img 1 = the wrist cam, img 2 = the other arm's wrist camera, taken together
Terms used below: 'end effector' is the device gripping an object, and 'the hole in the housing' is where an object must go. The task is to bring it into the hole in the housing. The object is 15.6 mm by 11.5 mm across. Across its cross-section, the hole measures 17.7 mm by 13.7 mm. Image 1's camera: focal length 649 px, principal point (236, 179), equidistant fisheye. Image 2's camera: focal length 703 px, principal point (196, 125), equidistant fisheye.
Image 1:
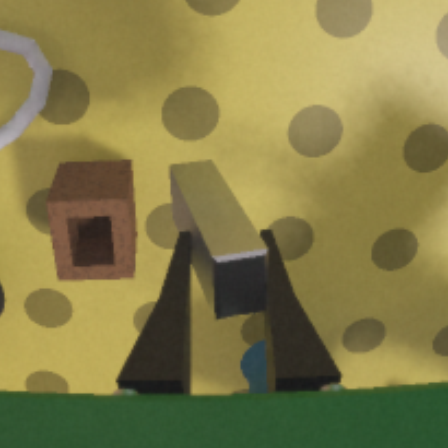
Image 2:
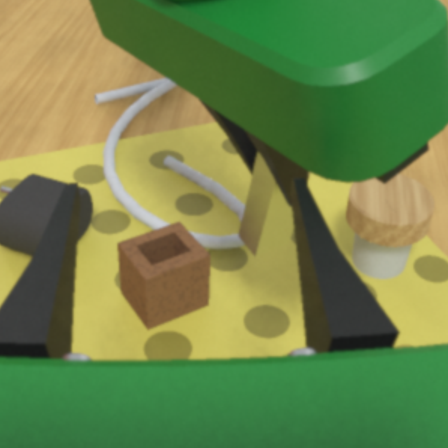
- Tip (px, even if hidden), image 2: (263, 240)

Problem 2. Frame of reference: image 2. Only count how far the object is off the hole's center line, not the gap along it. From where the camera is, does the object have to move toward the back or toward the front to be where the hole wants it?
back
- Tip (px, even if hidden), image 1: (191, 187)

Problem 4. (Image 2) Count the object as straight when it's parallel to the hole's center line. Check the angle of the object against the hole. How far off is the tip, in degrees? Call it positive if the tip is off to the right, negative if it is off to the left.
-7°
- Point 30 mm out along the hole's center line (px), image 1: (81, 299)
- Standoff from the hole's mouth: 15.7 mm
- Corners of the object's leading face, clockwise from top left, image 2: (240, 238), (270, 226), (285, 243), (255, 256)
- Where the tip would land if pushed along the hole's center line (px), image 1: (189, 163)
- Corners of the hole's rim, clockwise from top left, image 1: (66, 217), (110, 216), (115, 265), (72, 266)
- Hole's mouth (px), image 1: (91, 242)
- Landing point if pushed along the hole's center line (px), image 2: (260, 272)

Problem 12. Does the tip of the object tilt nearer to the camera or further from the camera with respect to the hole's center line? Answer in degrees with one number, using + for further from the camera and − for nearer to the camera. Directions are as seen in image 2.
7

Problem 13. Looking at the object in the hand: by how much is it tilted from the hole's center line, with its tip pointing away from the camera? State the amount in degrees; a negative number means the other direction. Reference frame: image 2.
7
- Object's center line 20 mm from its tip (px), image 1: (208, 221)
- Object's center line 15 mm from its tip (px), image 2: (271, 212)
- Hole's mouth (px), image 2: (163, 248)

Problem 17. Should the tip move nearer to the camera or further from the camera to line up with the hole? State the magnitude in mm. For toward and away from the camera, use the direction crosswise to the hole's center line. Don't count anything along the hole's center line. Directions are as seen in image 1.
29.2 mm further

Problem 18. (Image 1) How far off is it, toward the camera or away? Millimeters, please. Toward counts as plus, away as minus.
+29.2 mm
